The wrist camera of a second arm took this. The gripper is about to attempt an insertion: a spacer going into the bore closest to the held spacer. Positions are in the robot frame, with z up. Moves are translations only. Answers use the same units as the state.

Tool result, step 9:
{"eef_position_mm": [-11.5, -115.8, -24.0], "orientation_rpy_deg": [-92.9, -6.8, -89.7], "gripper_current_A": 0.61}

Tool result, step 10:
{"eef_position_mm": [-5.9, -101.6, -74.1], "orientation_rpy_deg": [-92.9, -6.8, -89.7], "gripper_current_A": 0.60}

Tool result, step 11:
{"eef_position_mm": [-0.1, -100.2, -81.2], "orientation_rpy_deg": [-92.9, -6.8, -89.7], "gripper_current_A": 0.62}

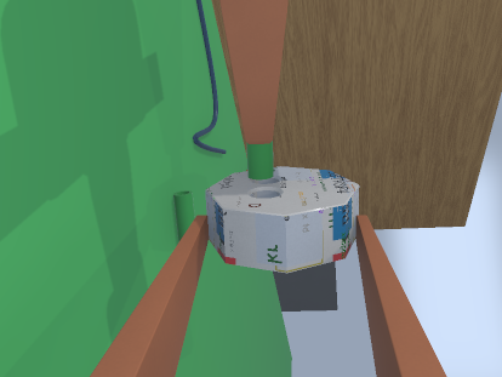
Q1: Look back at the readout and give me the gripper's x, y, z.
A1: [-0.1, -100.2, -81.2]
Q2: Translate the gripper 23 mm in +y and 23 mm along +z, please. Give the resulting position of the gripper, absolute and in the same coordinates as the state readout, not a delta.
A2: [-0.1, -77.2, -58.2]
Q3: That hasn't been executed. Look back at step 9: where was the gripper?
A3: [-11.5, -115.8, -24.0]
